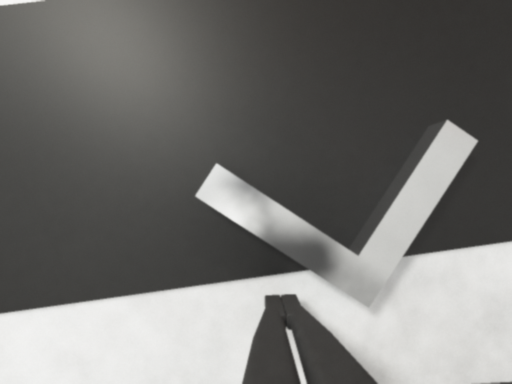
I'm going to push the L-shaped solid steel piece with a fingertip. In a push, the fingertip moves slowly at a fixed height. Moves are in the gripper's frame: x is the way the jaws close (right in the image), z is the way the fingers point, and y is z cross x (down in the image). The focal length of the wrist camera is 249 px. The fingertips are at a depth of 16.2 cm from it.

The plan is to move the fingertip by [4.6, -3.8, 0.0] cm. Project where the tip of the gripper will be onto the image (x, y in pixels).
[349, 240]

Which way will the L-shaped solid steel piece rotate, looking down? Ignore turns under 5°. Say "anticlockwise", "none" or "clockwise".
anticlockwise

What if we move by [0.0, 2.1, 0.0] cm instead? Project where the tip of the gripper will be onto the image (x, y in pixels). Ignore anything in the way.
[281, 332]
